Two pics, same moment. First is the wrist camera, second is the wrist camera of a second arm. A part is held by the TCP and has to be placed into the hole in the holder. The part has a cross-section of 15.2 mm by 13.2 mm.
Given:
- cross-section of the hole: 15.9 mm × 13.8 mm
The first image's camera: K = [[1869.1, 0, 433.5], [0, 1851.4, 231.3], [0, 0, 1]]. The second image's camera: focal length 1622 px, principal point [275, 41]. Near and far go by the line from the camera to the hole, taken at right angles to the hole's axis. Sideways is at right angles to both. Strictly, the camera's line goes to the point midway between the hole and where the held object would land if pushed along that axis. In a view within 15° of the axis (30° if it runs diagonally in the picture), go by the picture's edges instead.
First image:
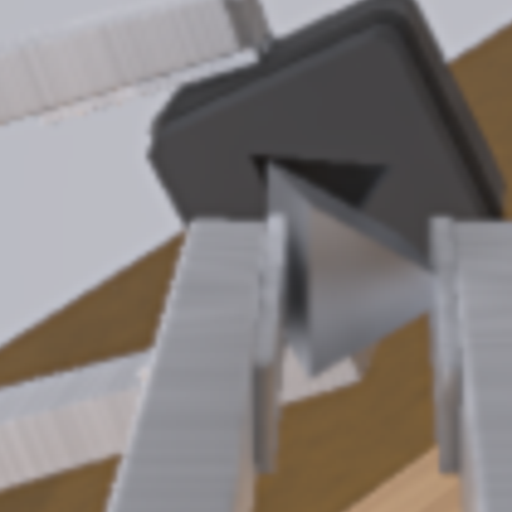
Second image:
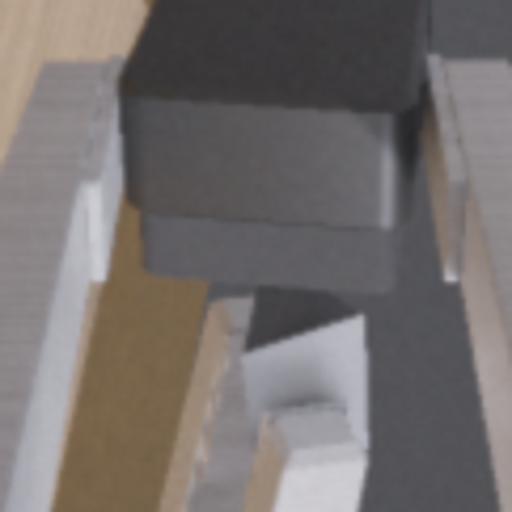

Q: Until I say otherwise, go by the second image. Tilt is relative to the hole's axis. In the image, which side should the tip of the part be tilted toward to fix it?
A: Right
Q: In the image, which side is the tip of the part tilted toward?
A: Left
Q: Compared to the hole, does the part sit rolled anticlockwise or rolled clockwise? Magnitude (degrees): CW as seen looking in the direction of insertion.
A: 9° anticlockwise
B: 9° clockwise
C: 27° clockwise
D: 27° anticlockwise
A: C
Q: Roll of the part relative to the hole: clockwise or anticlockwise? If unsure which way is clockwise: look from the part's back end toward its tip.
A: clockwise
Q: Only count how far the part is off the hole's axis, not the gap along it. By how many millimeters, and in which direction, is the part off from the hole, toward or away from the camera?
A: 0.9 mm away from the camera
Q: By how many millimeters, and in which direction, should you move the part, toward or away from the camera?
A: 0.9 mm toward the camera
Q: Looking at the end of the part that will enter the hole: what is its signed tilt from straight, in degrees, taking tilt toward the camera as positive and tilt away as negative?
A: 16°
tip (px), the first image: [310, 234]
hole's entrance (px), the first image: [319, 200]
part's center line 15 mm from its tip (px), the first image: [334, 261]
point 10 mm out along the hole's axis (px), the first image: [309, 227]
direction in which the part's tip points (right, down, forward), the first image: [-0.21, -0.17, 0.96]
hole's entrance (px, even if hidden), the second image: [284, 205]
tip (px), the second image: [290, 306]
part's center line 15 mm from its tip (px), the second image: [295, 377]
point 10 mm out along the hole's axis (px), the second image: [285, 276]
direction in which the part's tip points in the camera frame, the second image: [-0.05, -0.71, -0.71]
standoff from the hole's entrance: 15.1 mm
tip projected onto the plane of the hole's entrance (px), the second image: [289, 201]
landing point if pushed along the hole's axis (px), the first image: [325, 193]
